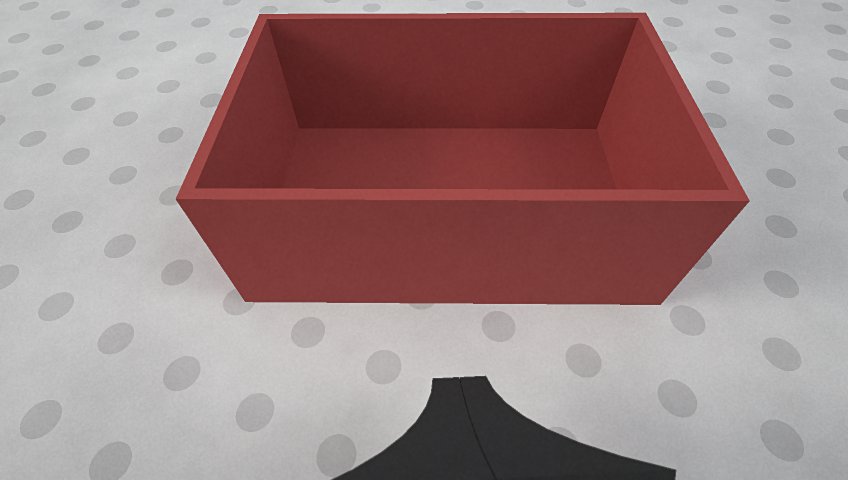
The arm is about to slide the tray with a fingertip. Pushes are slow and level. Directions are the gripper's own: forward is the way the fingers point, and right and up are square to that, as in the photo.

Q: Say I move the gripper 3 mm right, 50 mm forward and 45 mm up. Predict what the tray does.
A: It slides along with almost no turn.

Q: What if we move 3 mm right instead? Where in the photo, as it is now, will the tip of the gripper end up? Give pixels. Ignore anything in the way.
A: (469, 390)

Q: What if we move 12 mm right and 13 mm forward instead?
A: (495, 365)
